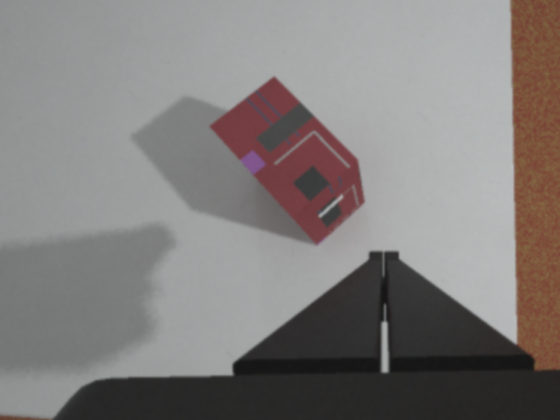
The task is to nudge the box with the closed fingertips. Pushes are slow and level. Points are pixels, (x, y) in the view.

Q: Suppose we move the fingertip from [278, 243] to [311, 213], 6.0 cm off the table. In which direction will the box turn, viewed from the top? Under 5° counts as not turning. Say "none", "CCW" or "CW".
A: CCW
